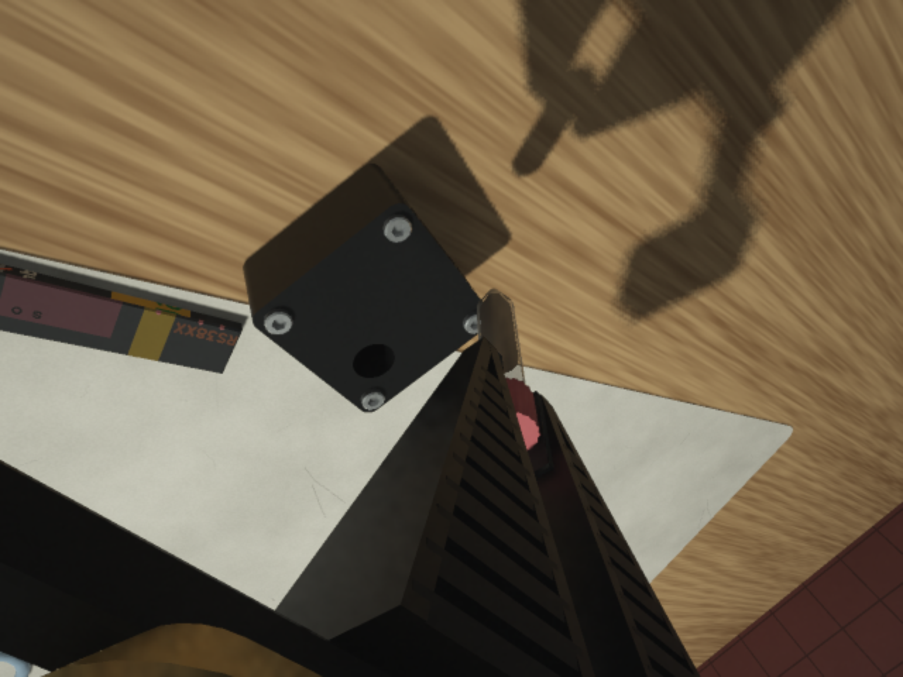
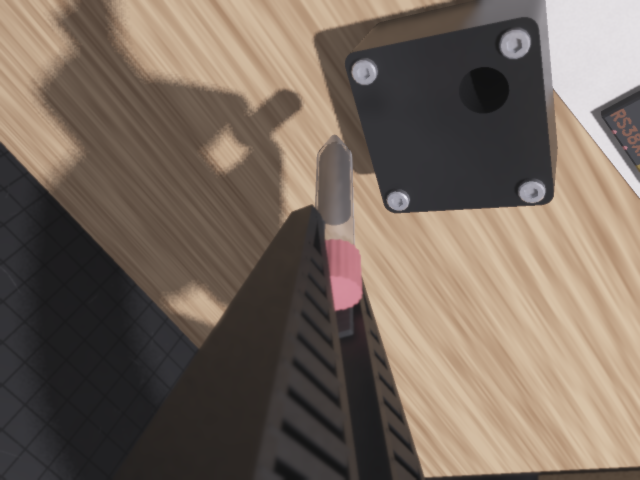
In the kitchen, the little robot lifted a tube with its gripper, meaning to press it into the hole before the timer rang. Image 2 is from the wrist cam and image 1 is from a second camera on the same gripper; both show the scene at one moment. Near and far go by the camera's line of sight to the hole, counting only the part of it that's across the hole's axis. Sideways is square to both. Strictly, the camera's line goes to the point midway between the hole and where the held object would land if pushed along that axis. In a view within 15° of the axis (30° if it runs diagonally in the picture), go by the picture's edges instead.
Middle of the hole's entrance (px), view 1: (374, 361)
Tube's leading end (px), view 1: (493, 292)
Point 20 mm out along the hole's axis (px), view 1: (393, 407)
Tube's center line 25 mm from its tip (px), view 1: (499, 346)
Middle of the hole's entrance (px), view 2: (483, 90)
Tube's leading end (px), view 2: (334, 138)
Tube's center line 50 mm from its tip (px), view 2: (334, 279)
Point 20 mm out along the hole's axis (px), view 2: (471, 125)
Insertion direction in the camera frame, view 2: [0.36, -0.59, 0.73]
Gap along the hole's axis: 10.7 mm
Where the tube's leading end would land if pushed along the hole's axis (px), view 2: (346, 121)
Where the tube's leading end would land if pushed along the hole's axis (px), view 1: (478, 272)
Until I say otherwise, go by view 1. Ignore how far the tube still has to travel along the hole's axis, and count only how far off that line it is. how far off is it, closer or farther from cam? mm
closer, 9.5 mm
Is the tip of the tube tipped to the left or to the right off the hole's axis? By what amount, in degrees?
Right, 18 deg
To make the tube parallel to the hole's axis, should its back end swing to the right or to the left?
Right
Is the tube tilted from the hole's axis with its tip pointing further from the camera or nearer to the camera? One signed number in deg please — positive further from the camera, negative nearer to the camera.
12
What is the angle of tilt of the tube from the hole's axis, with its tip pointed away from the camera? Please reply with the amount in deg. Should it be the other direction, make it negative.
12
